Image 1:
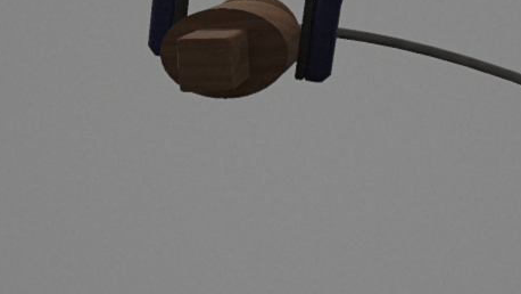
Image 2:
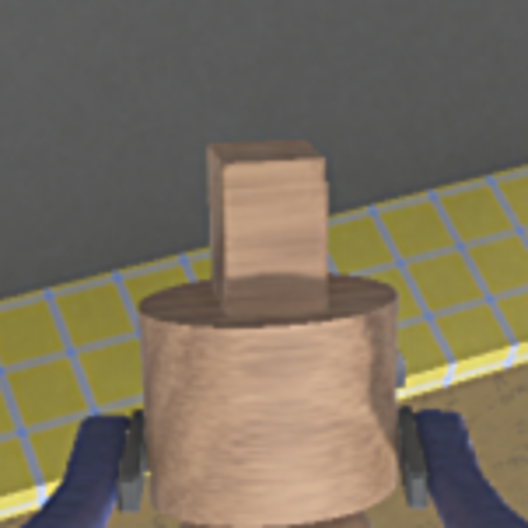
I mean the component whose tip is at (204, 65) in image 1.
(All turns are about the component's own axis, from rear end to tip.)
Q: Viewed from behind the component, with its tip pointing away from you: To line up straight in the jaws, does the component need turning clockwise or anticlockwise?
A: Anticlockwise
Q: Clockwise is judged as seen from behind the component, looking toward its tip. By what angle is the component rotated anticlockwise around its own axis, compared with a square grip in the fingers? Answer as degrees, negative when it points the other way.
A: -10
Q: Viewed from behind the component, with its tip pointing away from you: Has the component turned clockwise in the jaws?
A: Yes
